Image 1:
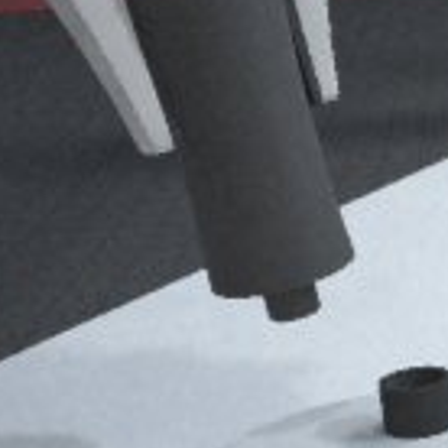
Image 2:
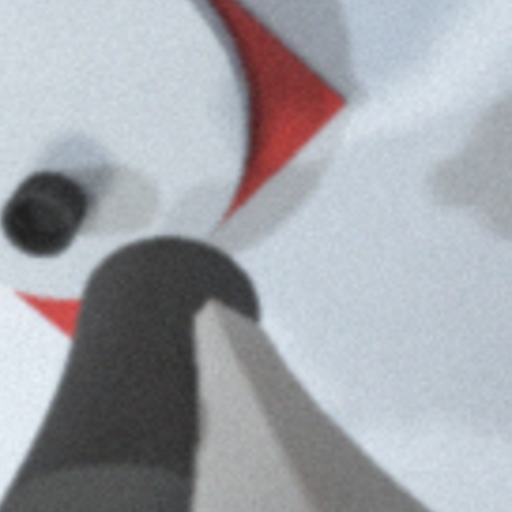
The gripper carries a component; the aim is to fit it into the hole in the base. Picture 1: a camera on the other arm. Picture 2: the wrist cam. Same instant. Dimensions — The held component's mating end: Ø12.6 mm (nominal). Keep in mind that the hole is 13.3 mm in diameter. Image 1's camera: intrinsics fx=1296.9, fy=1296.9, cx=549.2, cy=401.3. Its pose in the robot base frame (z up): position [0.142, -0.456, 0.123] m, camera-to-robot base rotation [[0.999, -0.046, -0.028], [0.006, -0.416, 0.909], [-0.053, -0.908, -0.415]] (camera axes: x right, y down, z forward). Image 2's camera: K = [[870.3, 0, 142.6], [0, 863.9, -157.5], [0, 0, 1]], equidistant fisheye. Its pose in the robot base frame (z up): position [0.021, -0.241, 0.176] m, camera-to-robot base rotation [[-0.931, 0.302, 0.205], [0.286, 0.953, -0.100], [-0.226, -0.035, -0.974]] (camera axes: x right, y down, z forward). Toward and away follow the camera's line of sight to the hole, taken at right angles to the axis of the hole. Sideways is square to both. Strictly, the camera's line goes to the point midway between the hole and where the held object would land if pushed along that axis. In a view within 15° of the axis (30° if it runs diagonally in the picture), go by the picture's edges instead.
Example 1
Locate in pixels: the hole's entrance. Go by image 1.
(415, 378)

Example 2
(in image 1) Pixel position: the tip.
(295, 312)

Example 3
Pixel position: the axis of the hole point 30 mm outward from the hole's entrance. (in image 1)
(396, 249)

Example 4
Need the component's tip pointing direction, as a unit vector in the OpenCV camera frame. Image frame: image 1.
[0.19, 0.90, 0.40]

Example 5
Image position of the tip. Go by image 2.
(173, 292)

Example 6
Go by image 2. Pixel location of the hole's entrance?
(37, 225)

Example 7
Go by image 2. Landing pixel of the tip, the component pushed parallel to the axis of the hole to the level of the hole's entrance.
(181, 260)

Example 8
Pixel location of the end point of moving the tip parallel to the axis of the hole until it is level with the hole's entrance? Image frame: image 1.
(305, 368)

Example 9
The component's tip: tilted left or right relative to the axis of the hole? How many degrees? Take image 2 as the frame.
Left, 2 deg

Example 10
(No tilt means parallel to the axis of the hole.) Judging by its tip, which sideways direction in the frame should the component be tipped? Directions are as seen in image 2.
Right

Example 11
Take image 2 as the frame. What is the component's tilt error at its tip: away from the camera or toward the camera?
The tip is off by 6° away from the camera.

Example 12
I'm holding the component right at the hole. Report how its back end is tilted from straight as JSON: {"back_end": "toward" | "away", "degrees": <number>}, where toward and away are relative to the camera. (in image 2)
{"back_end": "toward", "degrees": 6}

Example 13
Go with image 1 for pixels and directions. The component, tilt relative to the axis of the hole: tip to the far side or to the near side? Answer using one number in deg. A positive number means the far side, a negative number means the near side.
3

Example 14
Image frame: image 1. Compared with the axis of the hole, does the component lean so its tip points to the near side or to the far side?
Far side
